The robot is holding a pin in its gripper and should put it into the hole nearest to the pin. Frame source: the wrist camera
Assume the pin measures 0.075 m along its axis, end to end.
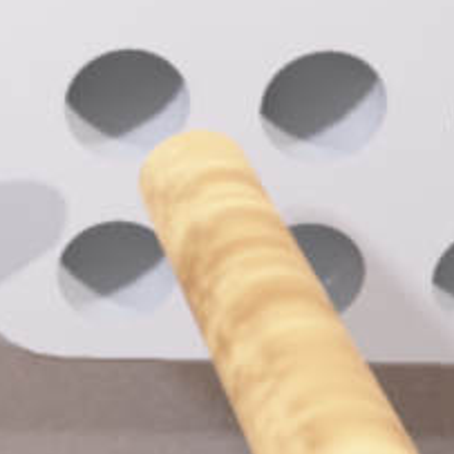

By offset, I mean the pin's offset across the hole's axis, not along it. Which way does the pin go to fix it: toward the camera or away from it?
Toward the camera, 2.5 mm.

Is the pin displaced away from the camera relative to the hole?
Yes

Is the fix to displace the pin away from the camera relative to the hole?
No

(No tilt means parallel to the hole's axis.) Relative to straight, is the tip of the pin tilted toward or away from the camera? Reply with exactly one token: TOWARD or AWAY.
TOWARD

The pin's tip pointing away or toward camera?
toward

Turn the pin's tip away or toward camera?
away

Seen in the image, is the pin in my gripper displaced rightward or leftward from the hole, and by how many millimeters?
Rightward, 3.5 mm

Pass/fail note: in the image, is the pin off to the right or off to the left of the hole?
Off to the right

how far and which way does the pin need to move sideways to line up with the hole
3.5 mm left

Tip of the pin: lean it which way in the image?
Right

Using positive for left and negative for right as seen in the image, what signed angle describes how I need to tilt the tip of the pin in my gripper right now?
-6°

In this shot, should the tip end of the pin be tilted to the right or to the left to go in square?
It should be tilted to the right.
